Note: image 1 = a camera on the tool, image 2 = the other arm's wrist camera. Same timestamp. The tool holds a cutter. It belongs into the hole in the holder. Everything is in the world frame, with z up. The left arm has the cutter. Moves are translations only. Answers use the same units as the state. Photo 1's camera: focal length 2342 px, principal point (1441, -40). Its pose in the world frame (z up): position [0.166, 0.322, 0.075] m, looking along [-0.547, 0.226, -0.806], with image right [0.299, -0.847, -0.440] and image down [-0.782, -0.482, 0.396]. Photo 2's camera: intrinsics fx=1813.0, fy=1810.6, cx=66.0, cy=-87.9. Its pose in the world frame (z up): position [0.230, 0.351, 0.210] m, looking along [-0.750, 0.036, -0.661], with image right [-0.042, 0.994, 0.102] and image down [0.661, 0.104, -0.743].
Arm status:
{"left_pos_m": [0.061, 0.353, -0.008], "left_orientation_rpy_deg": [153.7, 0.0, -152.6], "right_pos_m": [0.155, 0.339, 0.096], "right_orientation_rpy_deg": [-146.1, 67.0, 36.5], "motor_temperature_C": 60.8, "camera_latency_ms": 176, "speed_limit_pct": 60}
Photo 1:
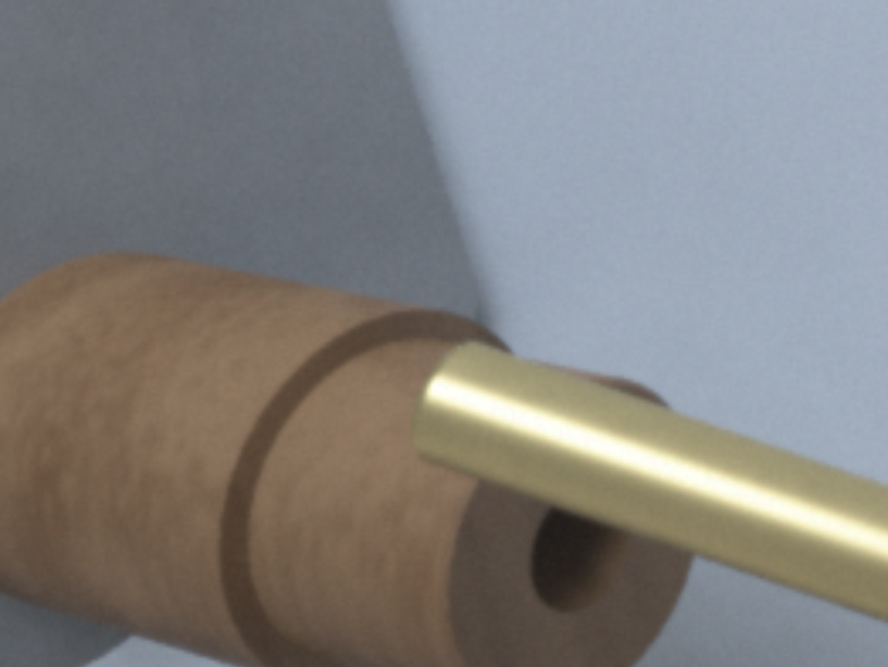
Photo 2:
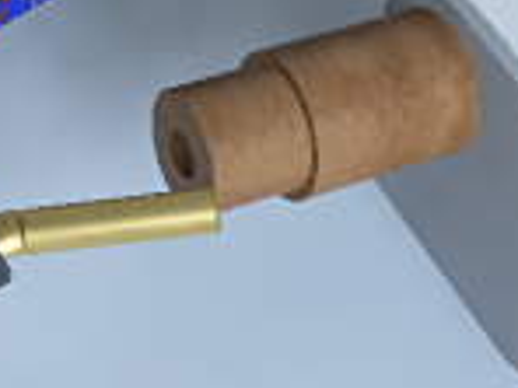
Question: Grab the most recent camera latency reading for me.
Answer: 176 ms
